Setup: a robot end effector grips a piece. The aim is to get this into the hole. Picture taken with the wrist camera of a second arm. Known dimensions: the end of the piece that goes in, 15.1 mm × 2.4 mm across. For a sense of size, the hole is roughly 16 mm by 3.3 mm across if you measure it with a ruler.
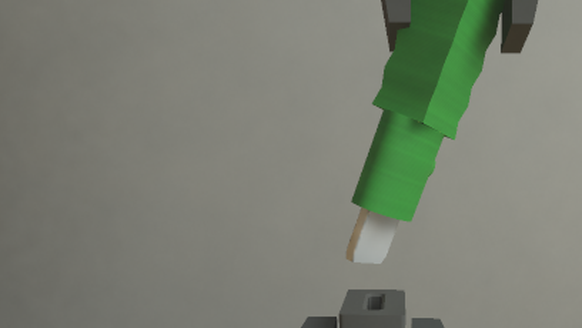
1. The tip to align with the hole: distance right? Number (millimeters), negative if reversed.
2.4
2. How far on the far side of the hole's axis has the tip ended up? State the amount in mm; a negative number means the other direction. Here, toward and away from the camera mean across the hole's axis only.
1.1
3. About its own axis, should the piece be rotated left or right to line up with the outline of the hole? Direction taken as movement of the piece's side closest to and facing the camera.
right
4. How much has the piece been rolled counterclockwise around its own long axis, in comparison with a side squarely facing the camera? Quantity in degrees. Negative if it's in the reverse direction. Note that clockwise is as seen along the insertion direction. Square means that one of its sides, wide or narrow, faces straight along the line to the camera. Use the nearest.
-27
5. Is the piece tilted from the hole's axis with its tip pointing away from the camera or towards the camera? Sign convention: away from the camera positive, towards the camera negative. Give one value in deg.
1
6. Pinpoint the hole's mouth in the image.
(374, 301)
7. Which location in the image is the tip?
(364, 261)
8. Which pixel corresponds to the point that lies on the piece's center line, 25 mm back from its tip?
(404, 150)
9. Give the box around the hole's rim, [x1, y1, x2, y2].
[365, 293, 382, 309]
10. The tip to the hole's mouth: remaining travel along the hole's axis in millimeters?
8.8 mm
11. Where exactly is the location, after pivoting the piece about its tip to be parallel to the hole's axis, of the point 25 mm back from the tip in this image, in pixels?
(364, 142)
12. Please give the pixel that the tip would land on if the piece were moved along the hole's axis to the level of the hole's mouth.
(363, 300)
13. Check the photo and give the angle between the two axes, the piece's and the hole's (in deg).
20
